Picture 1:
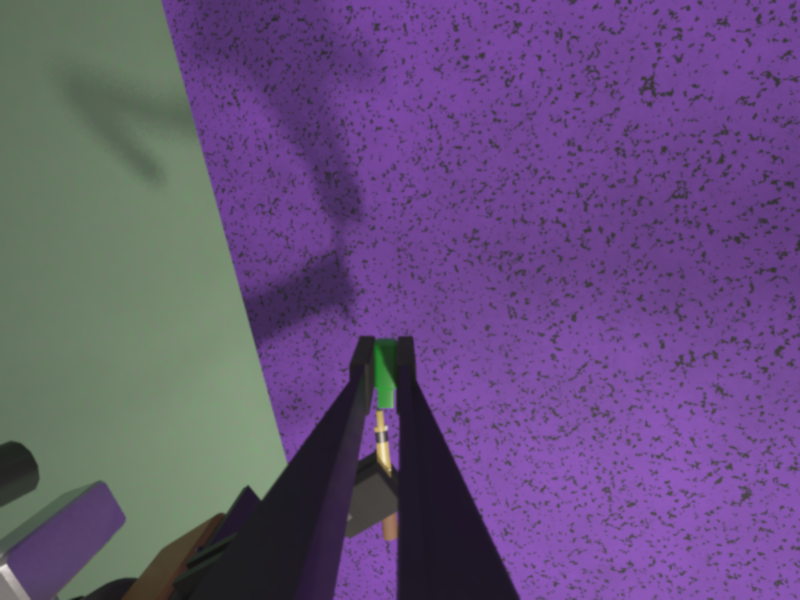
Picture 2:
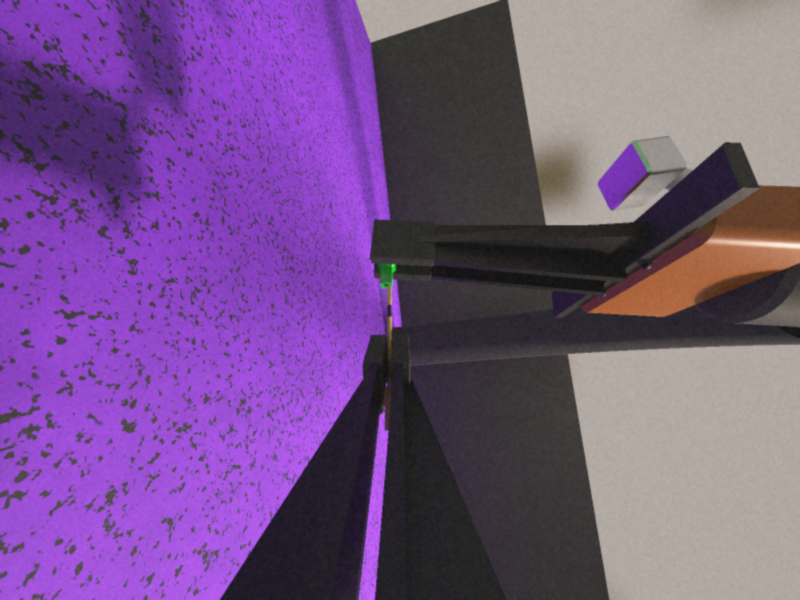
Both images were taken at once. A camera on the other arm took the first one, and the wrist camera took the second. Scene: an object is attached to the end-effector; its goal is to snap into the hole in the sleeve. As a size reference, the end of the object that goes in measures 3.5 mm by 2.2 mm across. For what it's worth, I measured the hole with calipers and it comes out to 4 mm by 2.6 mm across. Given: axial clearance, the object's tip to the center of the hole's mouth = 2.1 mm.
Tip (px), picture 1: x=379, y=410
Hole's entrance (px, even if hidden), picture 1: x=385, y=404
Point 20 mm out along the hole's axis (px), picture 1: x=386, y=443
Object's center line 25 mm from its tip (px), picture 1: x=383, y=459
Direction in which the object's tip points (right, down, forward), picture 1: [-0.07, -0.99, -0.15]
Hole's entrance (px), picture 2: x=386, y=285
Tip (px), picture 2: x=389, y=286
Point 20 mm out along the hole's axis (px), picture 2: x=385, y=322
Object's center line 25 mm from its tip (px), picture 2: x=389, y=335
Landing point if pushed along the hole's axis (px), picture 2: x=389, y=282
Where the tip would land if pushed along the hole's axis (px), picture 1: x=379, y=406

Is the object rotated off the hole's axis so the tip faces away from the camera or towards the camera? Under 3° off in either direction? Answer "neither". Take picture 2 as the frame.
Towards

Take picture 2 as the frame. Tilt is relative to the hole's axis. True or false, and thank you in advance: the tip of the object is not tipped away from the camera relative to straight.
True

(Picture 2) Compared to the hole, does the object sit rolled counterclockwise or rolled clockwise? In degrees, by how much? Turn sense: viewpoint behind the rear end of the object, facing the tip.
Hard to tell from this view: somewhere between 37° clockwise and 2° clockwise. I'd look again from closer, or from another side.

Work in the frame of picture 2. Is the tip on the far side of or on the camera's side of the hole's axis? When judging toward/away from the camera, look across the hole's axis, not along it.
Camera's side

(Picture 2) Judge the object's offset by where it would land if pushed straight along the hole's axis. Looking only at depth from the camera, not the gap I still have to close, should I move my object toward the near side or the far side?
Toward the far side.

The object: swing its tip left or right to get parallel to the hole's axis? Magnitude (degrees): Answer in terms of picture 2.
1° right

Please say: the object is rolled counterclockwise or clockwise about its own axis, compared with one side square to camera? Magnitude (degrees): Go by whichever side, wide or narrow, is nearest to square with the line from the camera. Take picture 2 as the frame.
Hard to tell from this view: probably between 66° clockwise and 0°. A closer look or another angle would help.

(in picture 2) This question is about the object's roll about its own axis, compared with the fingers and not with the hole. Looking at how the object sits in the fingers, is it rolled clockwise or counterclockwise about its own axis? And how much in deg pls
Unclear from this view: somewhere between 21° clockwise and 14° counterclockwise. A closer look or another angle would help.

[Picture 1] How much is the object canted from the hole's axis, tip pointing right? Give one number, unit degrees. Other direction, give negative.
-4
